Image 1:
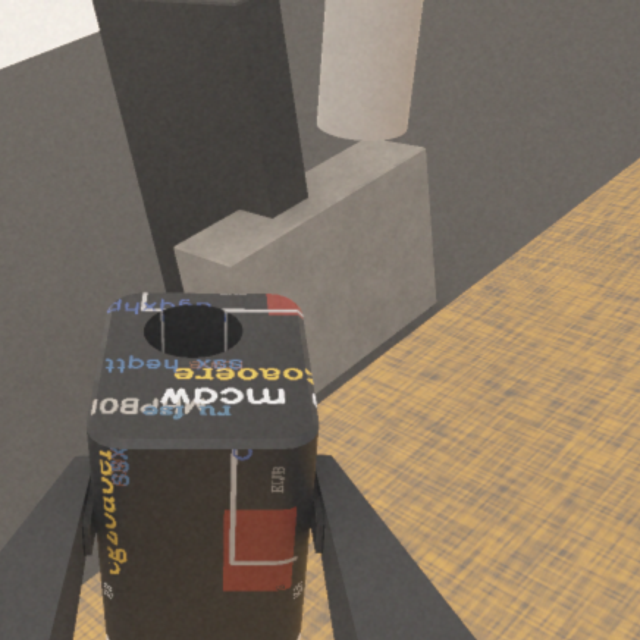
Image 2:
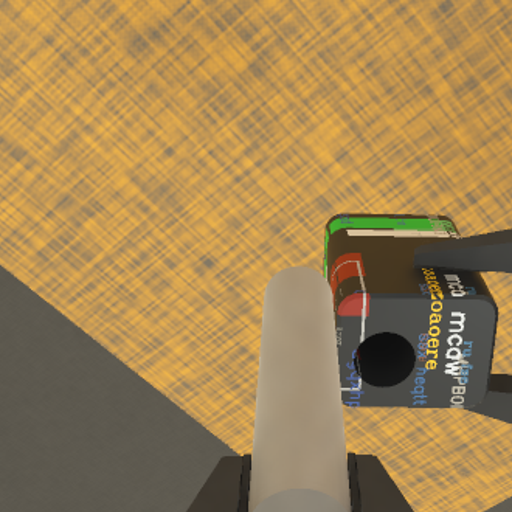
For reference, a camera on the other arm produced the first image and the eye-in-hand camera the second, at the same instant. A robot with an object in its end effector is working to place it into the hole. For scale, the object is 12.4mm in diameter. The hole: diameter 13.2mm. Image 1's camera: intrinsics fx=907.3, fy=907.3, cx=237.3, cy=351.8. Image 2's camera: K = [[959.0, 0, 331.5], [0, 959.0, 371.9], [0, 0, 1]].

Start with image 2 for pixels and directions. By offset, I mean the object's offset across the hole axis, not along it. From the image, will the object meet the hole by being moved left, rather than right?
No
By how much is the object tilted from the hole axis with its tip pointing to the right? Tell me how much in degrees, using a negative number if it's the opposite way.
1
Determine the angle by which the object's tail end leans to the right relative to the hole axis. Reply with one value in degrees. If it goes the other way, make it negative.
-1
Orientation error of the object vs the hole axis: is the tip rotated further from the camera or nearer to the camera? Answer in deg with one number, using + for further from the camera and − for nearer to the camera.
0
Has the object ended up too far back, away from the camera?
No
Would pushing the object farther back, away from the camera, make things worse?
No
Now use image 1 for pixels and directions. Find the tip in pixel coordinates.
[361, 125]
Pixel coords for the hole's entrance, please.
[193, 330]
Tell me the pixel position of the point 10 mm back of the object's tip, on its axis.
[369, 51]
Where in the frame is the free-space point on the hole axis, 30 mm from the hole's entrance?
[191, 108]
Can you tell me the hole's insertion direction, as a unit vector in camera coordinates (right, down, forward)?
[-0.02, 0.83, 0.56]
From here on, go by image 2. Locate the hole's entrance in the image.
[384, 360]
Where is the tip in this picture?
[298, 298]
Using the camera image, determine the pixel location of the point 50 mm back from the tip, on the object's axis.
[299, 443]
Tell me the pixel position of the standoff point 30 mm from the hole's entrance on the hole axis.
[401, 433]
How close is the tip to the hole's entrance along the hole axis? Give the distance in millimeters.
21.3 mm
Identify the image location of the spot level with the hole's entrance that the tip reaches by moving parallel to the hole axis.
[295, 256]
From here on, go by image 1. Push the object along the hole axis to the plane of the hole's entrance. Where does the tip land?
[348, 261]
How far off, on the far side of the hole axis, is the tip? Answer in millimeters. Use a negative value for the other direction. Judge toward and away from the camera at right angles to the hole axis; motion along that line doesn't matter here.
21.2
